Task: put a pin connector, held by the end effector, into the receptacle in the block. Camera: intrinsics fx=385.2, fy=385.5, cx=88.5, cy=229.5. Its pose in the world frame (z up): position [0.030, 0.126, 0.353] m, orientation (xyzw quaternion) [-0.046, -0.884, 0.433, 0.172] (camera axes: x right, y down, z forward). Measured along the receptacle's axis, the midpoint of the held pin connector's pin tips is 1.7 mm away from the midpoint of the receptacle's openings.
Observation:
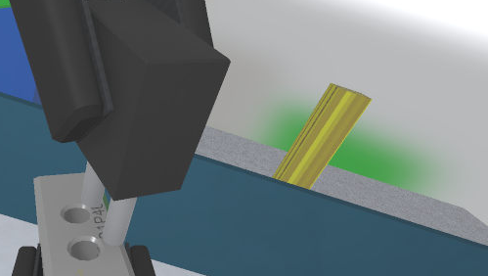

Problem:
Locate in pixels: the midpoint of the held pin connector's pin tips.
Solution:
(101, 218)
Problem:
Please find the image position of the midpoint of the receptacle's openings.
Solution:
(81, 229)
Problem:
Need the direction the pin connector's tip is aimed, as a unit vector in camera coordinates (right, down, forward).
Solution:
[-0.14, 0.70, 0.70]
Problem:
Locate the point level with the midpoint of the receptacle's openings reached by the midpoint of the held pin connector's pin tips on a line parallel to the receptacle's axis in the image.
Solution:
(101, 224)
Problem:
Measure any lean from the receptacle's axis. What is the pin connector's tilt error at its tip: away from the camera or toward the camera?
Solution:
The tip is off by 5.6° away from the camera.
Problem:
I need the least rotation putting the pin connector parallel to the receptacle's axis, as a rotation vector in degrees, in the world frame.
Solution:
[7, 6, -2]
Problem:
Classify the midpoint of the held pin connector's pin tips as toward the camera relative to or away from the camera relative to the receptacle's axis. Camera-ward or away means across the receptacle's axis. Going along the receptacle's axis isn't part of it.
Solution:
away
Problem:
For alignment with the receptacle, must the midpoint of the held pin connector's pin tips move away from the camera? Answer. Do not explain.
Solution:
no
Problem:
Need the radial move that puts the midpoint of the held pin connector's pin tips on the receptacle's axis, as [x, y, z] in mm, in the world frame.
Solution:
[4.7, 0.7, -1.2]
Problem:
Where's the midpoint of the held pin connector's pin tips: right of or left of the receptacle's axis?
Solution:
right
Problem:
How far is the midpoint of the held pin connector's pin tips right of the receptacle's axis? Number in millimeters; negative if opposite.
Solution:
4.5
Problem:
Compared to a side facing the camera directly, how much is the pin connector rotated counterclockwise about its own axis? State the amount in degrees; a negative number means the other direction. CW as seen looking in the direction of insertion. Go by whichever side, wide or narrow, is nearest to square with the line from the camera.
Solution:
32.5
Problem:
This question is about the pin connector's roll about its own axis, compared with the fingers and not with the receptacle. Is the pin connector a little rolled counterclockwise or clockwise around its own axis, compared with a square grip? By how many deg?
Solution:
0.1 degrees clockwise
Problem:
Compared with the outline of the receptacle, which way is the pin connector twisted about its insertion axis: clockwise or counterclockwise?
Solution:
It's twisted counterclockwise.
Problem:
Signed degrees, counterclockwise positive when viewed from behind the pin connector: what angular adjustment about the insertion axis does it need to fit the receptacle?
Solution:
-13.0
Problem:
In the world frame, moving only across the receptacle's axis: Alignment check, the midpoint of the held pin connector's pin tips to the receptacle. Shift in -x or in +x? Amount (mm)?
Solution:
4.7 mm +x
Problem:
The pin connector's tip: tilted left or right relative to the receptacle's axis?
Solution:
left
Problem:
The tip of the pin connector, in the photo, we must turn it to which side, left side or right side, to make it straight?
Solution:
right
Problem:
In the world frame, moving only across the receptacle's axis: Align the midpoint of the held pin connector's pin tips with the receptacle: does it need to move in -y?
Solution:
no
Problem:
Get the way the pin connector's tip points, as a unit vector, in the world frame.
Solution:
[-0.16, -0.13, -0.98]
